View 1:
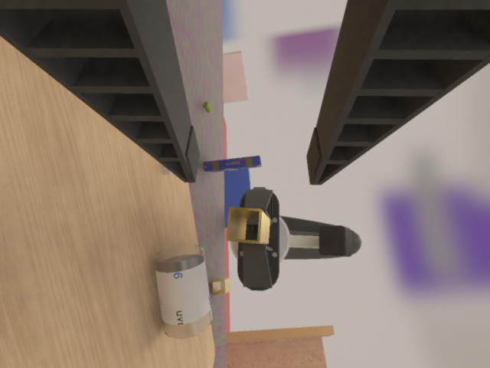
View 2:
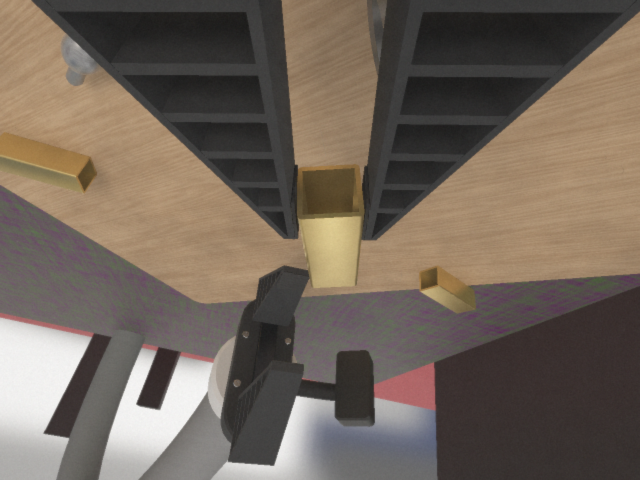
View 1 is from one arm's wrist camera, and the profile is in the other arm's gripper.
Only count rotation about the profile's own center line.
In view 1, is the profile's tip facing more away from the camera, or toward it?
toward
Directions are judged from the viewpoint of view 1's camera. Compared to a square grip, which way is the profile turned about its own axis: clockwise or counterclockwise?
clockwise
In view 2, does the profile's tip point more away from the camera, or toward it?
away
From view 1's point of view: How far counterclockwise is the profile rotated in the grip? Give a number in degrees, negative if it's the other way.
-3
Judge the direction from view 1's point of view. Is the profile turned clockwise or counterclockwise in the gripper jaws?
clockwise
